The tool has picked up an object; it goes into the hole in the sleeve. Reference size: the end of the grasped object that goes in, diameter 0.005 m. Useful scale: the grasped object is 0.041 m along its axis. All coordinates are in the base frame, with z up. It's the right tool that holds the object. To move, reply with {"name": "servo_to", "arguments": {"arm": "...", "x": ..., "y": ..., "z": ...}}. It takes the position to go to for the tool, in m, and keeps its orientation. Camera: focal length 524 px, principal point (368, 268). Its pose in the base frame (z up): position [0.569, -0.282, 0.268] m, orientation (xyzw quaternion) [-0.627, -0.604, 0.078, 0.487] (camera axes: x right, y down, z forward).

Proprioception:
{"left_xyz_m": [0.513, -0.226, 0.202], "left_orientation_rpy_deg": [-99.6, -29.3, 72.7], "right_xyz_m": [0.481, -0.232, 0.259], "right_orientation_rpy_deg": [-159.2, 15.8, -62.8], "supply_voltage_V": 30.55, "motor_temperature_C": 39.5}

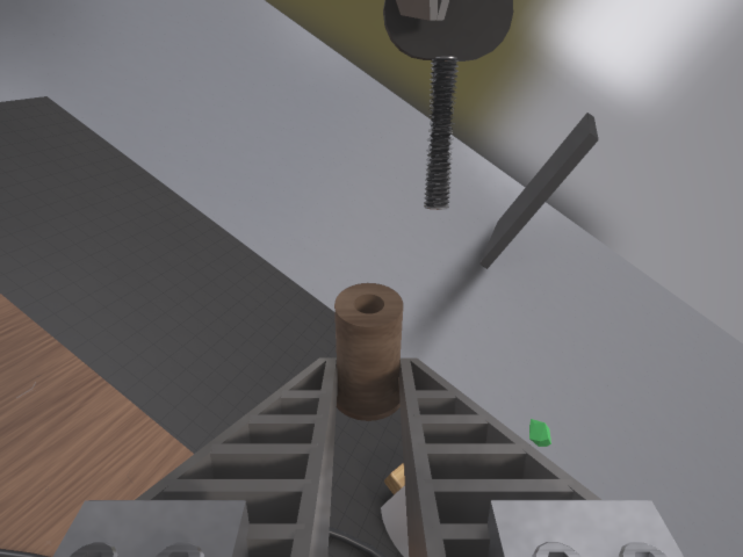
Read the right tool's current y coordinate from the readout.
-0.232
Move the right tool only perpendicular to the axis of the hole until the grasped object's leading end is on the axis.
{"name": "servo_to", "arguments": {"arm": "right", "x": 0.493, "y": -0.247, "z": 0.253}}
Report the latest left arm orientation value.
[-99.6, -29.3, 72.7]
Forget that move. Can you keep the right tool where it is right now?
{"name": "servo_to", "arguments": {"arm": "right", "x": 0.481, "y": -0.232, "z": 0.259}}
